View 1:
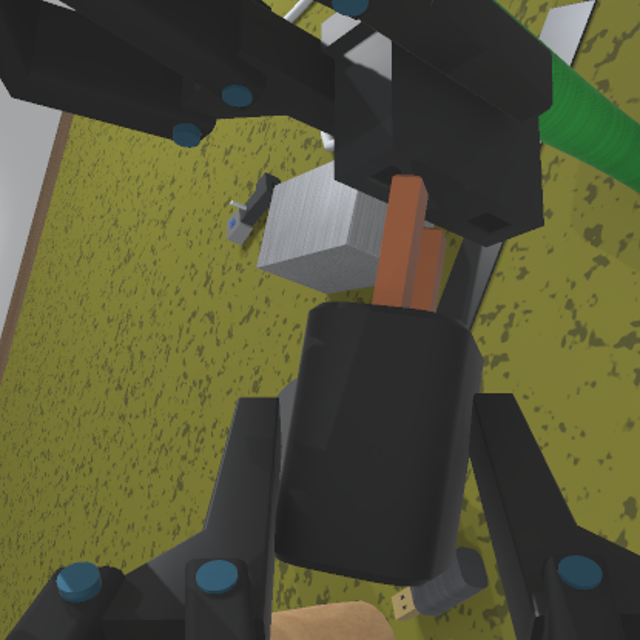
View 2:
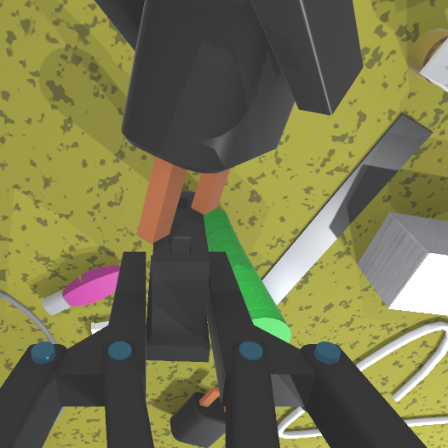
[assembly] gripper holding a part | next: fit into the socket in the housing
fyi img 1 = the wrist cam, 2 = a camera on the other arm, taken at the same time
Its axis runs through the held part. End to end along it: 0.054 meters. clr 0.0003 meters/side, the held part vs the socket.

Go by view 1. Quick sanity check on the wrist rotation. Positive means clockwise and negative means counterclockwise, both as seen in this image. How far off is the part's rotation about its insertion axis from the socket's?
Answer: 34°
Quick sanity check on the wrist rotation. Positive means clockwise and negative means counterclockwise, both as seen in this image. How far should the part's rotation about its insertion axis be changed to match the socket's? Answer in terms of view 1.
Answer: -34°
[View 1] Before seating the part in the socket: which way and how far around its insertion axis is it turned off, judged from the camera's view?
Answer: clockwise 34°
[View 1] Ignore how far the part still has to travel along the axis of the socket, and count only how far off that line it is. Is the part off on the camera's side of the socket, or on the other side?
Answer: the camera's side
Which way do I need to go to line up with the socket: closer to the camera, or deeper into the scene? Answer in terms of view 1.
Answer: Deeper into the scene.
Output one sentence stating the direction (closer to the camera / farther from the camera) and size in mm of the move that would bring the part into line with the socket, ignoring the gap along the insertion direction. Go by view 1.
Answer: Move it 4.0 mm farther from the camera.
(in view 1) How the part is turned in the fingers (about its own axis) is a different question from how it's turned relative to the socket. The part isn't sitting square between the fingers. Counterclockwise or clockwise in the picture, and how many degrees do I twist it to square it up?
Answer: Clockwise, 15°
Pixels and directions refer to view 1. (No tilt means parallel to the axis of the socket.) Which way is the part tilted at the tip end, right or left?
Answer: Right
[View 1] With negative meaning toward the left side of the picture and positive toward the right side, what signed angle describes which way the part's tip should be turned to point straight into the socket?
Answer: -10°
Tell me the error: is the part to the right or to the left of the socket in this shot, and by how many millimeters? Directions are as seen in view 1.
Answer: To the left, 3.3 millimeters
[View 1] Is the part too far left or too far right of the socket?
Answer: left
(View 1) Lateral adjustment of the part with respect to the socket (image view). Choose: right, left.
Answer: Right
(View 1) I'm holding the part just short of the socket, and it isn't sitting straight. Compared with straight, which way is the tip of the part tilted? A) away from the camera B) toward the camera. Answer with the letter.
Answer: B
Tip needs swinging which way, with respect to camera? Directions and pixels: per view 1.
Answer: Away from the camera.
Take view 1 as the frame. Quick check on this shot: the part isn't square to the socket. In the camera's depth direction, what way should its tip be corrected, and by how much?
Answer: Away from the camera, 7°
